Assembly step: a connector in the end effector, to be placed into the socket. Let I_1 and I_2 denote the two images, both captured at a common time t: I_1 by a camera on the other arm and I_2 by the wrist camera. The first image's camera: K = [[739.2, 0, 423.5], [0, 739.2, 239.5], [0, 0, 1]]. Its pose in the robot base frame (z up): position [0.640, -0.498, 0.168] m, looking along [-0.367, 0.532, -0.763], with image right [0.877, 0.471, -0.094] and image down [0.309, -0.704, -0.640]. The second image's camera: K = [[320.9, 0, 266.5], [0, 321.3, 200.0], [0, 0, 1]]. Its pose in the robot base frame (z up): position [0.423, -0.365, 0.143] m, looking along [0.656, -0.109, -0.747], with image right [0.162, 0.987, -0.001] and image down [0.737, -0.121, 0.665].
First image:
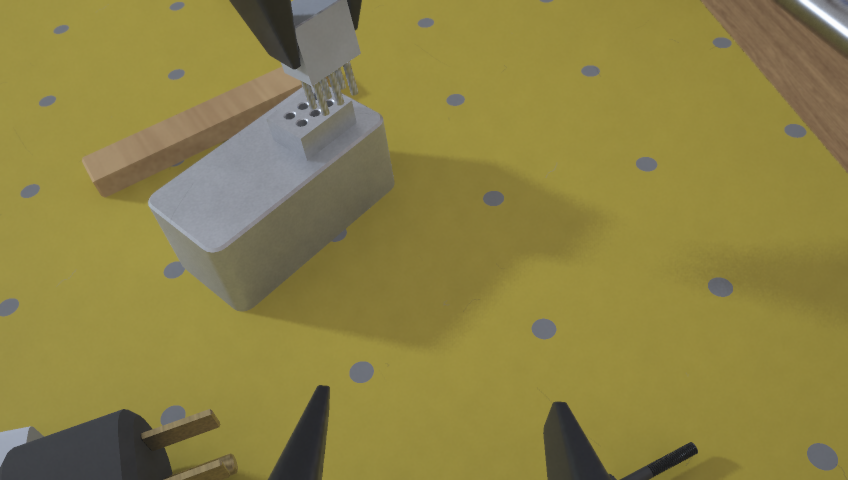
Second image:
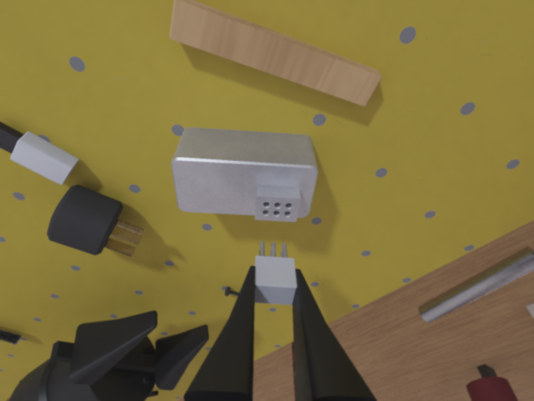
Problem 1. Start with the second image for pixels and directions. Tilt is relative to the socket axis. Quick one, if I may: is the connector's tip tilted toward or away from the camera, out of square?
Away
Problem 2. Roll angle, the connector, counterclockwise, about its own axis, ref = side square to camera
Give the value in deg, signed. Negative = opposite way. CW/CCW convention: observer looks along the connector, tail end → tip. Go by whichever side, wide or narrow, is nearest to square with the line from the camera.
-8
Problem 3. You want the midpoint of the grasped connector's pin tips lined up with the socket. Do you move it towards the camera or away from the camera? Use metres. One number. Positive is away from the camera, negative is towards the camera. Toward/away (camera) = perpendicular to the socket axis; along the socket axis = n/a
-0.014
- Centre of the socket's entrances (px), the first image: (309, 109)
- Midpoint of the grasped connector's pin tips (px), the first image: (334, 100)
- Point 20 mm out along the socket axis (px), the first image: (292, 49)
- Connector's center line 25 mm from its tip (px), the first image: (307, 13)
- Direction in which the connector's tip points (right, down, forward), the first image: [0.17, 0.69, 0.70]
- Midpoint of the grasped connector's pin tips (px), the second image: (272, 247)
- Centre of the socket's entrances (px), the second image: (277, 209)
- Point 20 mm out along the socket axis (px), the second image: (278, 242)
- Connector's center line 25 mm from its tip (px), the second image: (274, 291)
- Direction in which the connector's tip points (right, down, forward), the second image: [-0.01, -0.58, 0.81]
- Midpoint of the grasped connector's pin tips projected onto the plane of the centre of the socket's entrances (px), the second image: (272, 230)
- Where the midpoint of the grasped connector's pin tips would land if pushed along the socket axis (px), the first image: (341, 131)
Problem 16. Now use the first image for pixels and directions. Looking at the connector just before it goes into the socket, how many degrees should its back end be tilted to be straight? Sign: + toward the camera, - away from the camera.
+5°
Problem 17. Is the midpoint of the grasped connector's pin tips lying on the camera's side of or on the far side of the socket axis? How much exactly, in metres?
Camera's side, 0.012 m
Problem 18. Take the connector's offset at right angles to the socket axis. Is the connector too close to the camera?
Yes.
